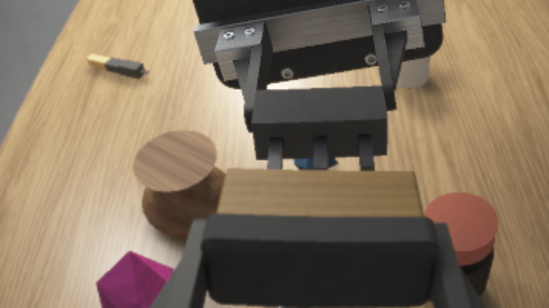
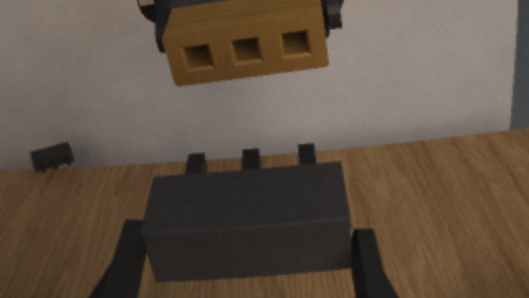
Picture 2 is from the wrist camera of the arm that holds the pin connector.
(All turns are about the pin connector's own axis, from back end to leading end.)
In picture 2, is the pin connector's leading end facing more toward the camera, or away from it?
Away

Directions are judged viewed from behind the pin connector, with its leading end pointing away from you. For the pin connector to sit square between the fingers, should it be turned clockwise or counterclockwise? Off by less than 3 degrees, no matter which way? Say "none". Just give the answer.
Clockwise

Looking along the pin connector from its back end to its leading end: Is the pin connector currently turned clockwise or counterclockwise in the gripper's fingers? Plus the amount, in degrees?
9 degrees counterclockwise

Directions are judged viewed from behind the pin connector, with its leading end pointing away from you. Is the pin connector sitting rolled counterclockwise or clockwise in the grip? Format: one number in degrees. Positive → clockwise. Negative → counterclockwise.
-9

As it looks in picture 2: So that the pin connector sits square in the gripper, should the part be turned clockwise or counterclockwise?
Clockwise
